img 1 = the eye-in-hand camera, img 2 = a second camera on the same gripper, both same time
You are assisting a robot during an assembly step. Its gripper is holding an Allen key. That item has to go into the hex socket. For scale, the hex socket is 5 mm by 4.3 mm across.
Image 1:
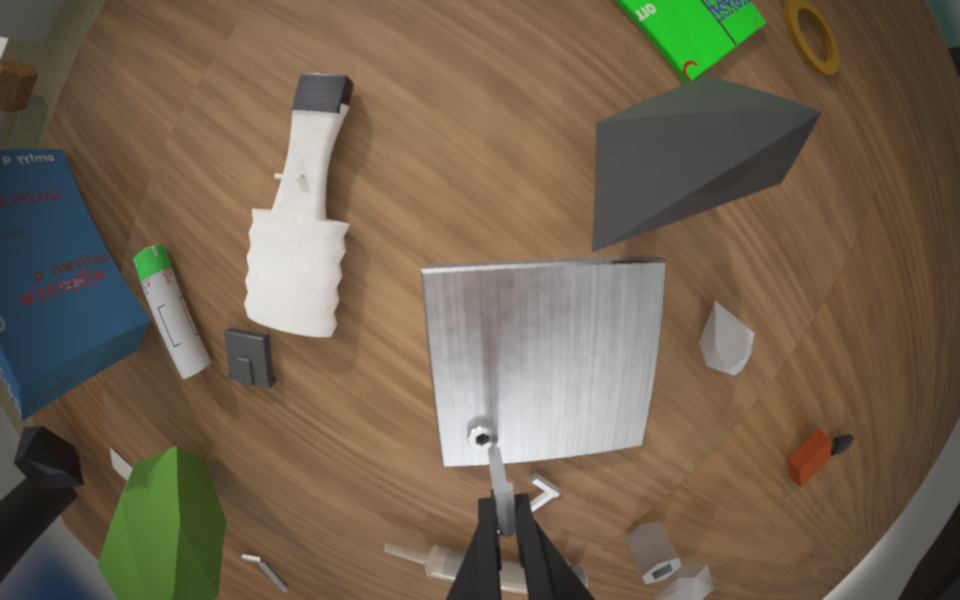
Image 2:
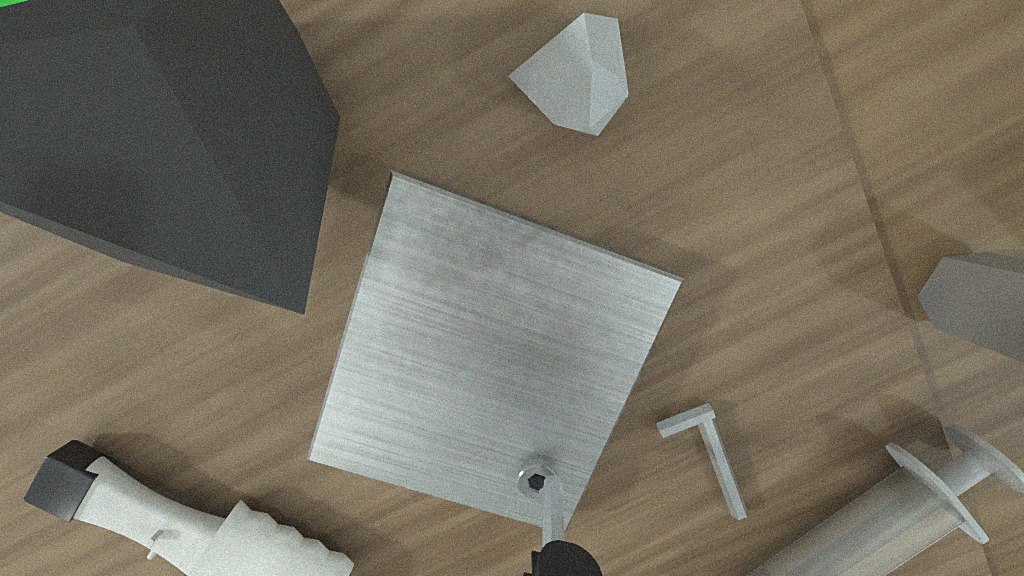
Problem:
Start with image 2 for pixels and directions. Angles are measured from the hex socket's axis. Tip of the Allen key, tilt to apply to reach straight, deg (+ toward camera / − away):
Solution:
4.2°
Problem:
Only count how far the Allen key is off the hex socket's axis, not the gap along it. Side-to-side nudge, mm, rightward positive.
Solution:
-3.8 mm
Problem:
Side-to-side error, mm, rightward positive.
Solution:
3.8 mm
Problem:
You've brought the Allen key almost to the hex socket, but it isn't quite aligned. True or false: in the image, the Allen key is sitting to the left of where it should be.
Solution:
False
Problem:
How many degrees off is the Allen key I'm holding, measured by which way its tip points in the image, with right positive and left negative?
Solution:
4.7°
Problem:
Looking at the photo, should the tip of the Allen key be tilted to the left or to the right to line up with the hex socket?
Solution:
To the left.
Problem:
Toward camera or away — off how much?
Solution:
1.7 mm toward the camera.
